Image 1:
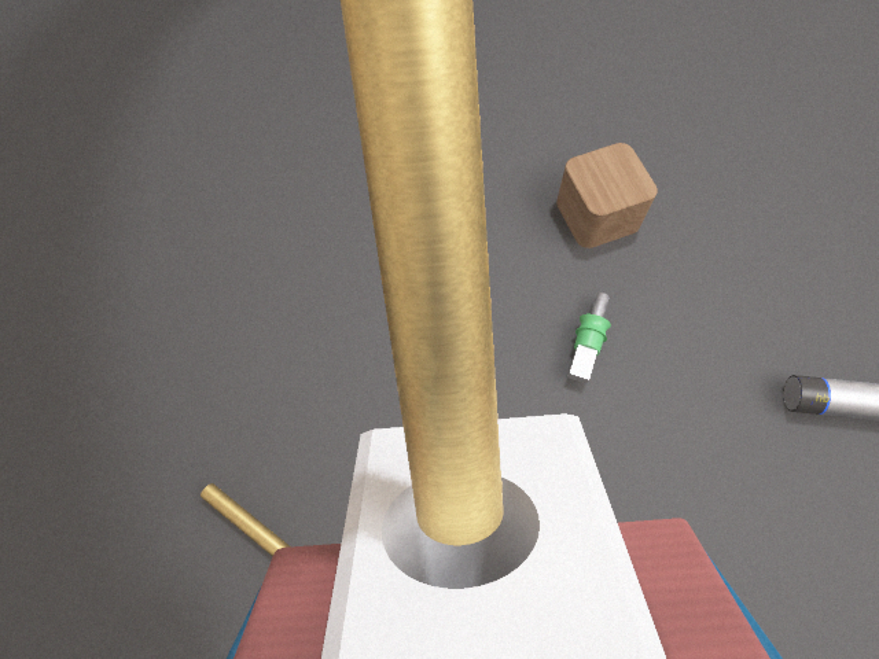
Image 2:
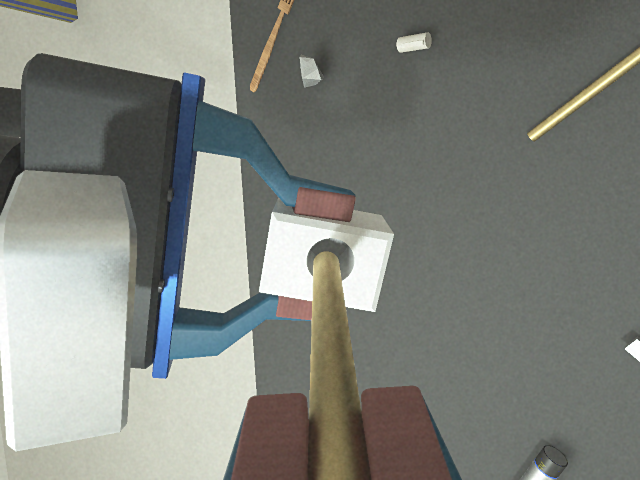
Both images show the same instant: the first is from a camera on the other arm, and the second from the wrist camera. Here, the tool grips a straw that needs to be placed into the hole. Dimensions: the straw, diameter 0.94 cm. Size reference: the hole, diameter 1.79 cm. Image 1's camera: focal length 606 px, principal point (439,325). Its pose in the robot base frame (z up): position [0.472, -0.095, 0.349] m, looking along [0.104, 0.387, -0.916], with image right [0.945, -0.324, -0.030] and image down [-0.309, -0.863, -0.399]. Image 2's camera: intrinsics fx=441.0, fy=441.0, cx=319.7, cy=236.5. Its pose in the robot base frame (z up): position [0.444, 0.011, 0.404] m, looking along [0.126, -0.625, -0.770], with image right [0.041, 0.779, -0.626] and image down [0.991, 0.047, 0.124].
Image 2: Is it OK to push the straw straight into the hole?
Yes. It's lined up and straight, so push it straight in.
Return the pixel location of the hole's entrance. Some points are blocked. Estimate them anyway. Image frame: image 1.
(459,522)
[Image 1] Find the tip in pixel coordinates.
(459,511)
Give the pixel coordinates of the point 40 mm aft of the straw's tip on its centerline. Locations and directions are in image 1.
(420,130)
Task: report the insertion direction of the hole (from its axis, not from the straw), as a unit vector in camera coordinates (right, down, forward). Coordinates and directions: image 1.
[0.09, 0.89, 0.45]
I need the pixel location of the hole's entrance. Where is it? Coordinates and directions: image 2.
(330,261)
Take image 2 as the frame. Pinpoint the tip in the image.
(326,263)
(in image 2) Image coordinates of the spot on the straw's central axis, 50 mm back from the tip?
(330,327)
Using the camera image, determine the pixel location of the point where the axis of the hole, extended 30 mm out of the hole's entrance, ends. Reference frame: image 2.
(333,292)
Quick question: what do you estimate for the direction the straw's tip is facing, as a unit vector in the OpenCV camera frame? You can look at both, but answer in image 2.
[-0.01, -0.26, 0.96]
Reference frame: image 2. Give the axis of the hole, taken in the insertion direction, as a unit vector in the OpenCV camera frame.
[-0.01, -0.26, 0.96]
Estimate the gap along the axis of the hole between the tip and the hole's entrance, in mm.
3.2 mm
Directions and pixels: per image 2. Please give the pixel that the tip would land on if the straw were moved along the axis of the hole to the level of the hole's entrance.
(326,261)
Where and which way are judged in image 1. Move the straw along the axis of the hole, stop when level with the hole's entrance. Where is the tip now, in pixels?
(462,533)
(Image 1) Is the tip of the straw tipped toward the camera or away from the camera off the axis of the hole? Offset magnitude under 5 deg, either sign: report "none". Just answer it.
none
